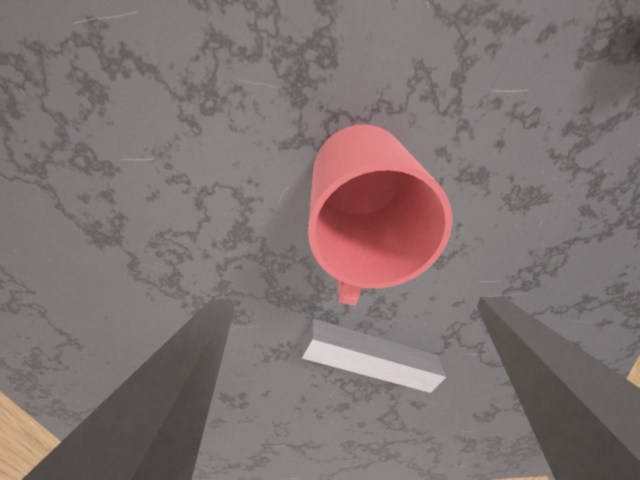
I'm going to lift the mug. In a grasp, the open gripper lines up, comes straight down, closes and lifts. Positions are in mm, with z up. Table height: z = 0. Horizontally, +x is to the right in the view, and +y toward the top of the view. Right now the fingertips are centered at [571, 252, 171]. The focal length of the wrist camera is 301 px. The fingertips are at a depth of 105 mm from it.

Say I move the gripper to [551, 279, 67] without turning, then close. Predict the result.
A finger hits the mug on the way in.

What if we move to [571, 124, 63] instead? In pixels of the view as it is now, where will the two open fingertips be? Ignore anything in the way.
[286, 328] and [383, 327]

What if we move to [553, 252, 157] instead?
[194, 279] and [413, 276]

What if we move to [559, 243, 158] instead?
[215, 298] and [427, 295]

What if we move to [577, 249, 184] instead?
[241, 338] and [511, 336]
